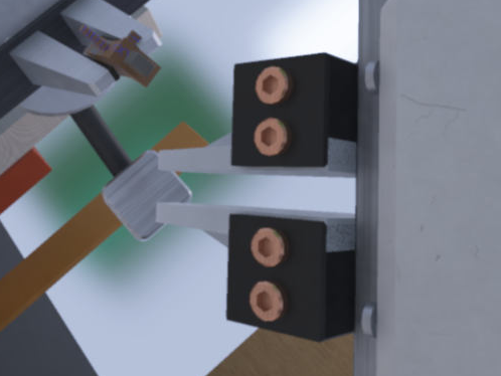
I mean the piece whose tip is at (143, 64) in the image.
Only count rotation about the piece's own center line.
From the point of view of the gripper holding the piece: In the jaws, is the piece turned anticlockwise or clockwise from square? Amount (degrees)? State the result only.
15° clockwise
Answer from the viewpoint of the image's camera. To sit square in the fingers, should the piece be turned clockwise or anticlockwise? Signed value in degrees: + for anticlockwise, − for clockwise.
-15
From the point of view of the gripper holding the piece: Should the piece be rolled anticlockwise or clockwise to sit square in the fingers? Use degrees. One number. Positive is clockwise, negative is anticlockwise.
-15
